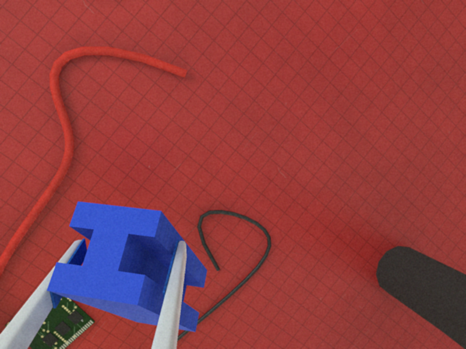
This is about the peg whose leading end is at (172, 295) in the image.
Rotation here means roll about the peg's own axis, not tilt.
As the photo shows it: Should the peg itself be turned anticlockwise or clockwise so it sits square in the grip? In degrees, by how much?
Anticlockwise, 8°

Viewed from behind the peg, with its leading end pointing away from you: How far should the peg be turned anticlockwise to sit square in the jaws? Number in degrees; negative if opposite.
8
